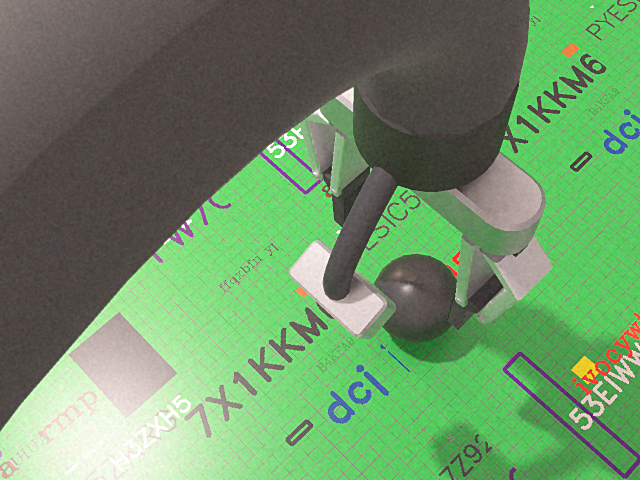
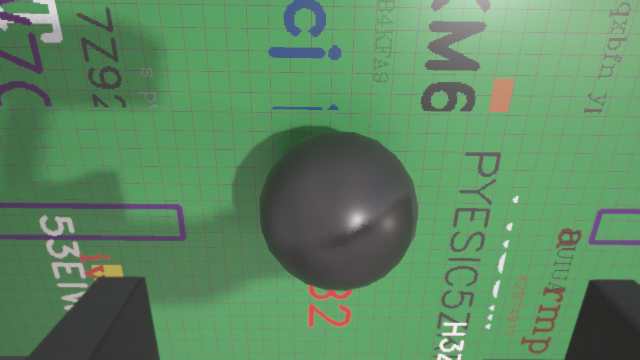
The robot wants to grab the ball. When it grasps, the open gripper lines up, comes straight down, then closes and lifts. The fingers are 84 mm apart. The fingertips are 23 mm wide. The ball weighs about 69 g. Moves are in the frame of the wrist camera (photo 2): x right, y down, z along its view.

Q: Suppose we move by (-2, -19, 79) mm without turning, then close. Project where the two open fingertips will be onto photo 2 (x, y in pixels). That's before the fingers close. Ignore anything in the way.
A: (228, 203) and (446, 205)

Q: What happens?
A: It's held firmly, and lifts cleanly.

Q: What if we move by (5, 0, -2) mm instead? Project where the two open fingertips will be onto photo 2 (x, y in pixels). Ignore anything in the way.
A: (173, 327) and (605, 330)
